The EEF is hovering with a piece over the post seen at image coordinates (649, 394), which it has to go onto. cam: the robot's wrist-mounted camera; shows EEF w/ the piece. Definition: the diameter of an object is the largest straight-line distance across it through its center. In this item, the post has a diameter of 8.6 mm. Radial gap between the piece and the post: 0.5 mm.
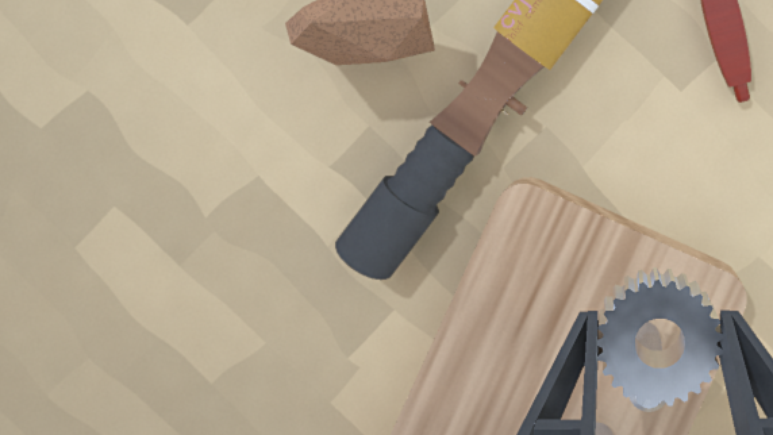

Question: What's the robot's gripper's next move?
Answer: Shift the piece 3.5 mm left and 14.5 mm away from the camera. Then slide it straight on.
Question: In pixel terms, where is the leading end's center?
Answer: (657, 327)
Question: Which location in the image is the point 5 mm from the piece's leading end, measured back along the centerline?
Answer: (658, 337)
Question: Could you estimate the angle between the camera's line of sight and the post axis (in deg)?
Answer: 27
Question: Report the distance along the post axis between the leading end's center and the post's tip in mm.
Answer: 1.9 mm
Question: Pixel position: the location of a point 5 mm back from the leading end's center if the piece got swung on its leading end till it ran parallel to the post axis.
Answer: (658, 337)
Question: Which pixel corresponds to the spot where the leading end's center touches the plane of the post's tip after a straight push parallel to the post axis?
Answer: (656, 323)
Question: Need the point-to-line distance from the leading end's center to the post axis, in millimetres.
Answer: 14.9
